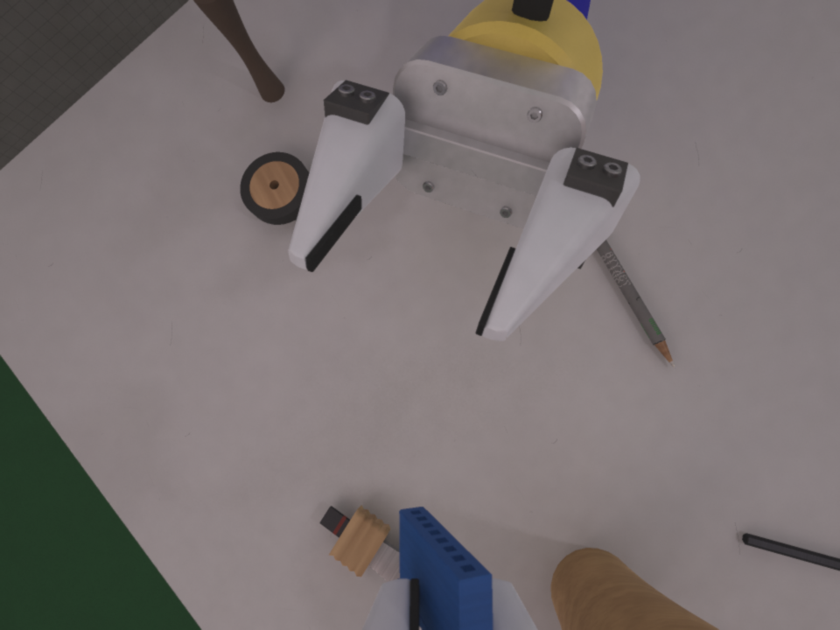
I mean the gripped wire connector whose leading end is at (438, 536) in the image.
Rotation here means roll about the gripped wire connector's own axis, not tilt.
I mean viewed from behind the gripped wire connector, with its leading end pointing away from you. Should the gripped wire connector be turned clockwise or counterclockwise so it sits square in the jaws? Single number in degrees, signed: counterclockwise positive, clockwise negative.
20
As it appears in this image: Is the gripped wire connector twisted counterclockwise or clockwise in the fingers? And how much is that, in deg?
counterclockwise, 20°
